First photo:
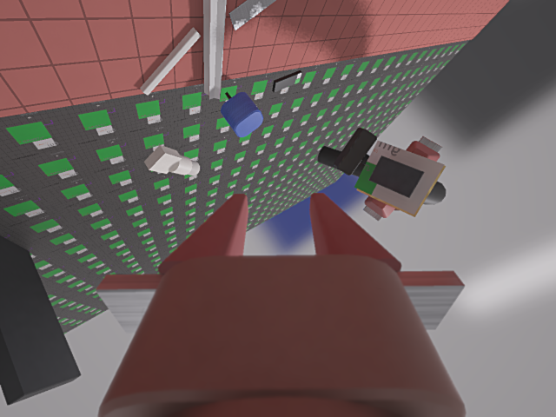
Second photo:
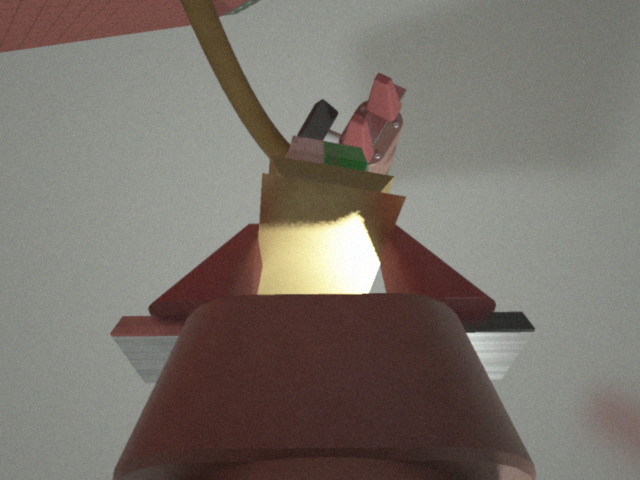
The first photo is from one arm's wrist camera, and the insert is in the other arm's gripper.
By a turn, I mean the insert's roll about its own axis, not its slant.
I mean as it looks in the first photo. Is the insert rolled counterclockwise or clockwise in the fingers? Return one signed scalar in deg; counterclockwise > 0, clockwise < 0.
11

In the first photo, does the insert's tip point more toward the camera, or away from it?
Toward
